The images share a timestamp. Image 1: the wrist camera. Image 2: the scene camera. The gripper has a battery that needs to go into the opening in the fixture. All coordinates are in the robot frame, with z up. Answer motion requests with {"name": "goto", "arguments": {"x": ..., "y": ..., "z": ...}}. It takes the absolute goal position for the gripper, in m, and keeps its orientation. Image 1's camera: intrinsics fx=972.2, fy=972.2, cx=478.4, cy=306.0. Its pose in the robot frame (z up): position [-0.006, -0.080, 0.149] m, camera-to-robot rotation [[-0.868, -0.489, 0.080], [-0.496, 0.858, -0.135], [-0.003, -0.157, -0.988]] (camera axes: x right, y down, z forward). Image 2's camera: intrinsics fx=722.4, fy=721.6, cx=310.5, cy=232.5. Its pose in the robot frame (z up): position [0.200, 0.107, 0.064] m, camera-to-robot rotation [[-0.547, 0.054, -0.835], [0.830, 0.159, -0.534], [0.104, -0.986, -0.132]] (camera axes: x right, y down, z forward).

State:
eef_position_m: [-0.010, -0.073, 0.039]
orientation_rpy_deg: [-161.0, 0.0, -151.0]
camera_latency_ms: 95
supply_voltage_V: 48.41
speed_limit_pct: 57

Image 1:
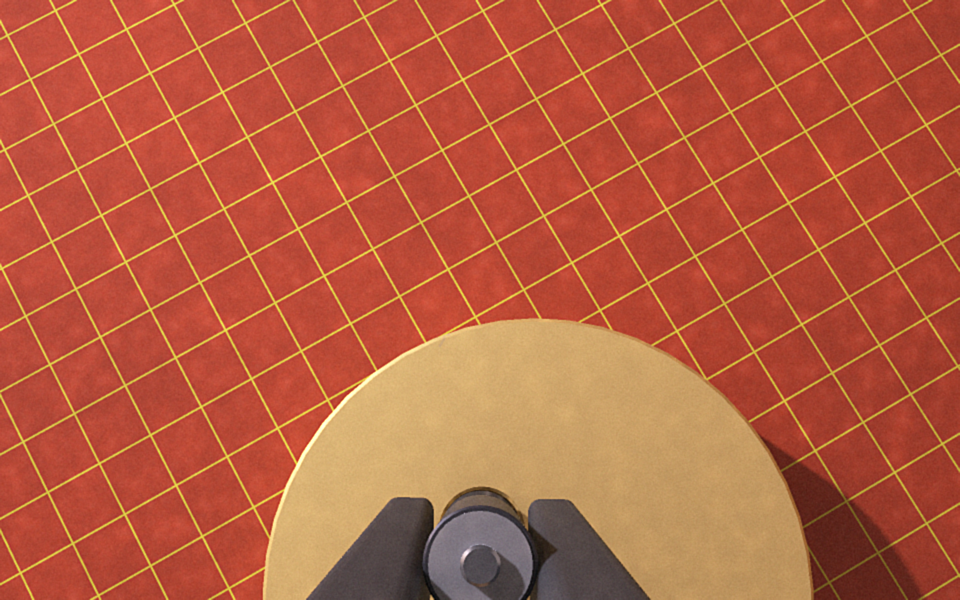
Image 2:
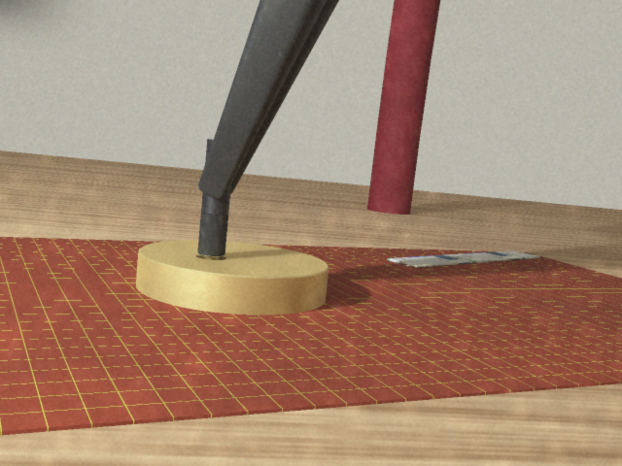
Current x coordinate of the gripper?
-0.010 m
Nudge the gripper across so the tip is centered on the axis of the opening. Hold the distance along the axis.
{"name": "goto", "arguments": {"x": -0.010, "y": -0.073, "z": 0.039}}
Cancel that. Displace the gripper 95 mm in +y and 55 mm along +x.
{"name": "goto", "arguments": {"x": 0.045, "y": 0.022, "z": 0.039}}
